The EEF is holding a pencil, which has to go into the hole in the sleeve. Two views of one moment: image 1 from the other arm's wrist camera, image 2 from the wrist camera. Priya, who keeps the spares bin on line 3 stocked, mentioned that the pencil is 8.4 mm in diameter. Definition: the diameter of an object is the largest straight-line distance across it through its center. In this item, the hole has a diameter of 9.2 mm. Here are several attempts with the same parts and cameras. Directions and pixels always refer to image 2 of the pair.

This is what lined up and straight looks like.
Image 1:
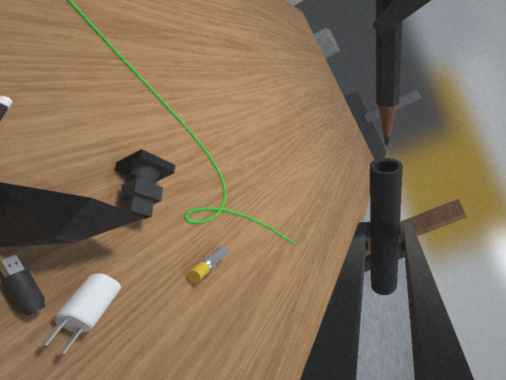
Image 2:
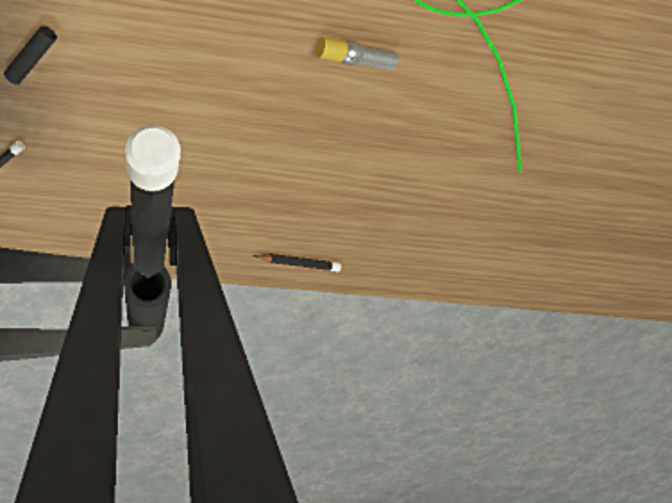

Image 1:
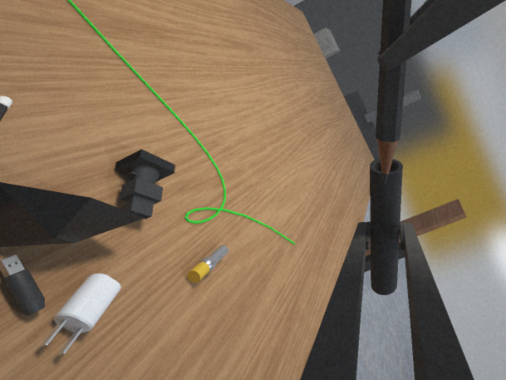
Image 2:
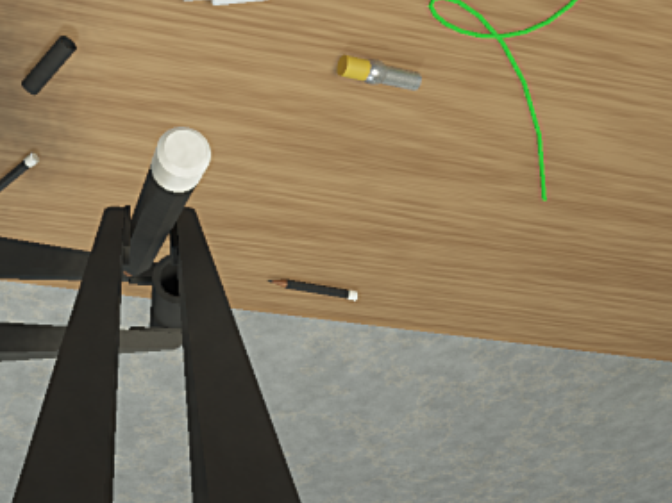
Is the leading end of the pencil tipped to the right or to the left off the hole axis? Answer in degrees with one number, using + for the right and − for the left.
-7
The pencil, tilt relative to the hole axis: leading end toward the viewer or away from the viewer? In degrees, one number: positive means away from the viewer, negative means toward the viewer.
2
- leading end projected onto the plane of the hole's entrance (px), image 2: [127, 275]
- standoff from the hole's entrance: 0.2 mm

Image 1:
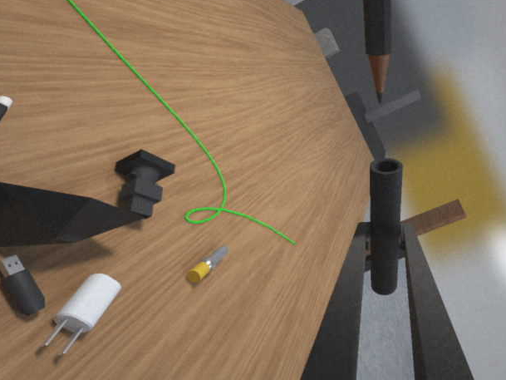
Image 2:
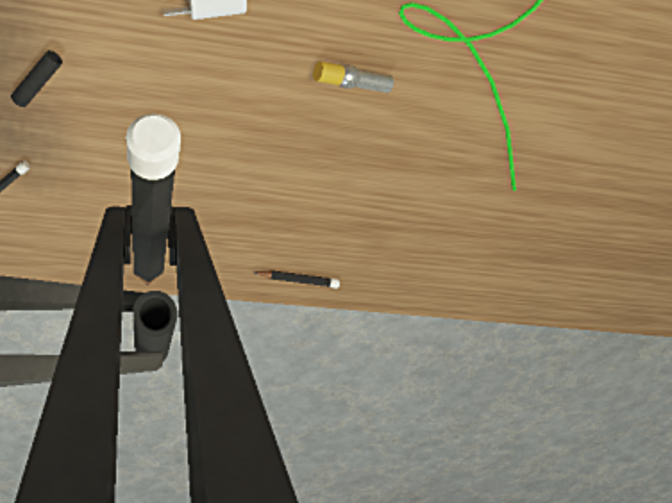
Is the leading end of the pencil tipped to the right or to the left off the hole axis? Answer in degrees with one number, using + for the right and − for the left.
0
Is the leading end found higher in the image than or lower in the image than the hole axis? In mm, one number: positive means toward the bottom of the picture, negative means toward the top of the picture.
-2.6
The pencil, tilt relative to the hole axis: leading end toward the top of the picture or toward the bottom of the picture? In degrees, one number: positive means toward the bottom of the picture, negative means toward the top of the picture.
2
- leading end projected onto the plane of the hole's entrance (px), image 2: [146, 304]
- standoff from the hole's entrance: 26.4 mm
